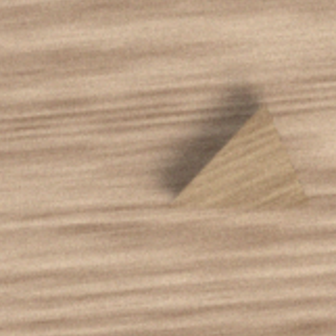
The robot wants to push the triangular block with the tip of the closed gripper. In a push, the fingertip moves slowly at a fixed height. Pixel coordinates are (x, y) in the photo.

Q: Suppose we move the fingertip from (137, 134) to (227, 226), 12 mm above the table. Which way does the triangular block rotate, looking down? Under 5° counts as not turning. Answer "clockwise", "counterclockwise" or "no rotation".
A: counterclockwise
